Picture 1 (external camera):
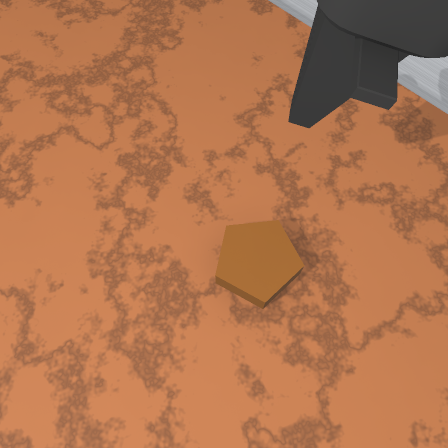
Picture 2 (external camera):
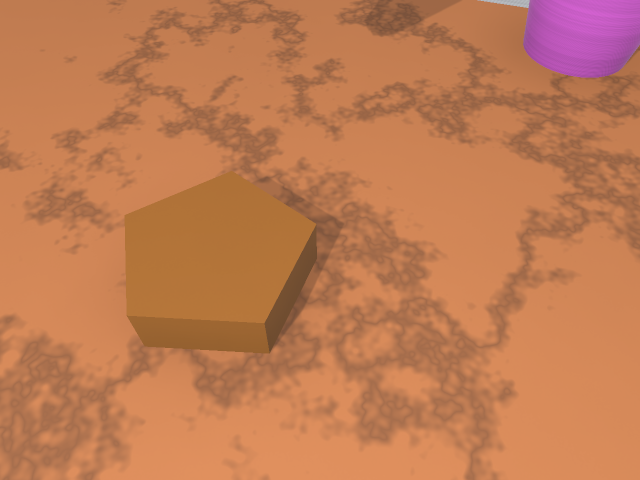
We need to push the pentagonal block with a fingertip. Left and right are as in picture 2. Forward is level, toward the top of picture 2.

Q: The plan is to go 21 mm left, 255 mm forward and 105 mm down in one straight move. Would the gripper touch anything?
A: No.
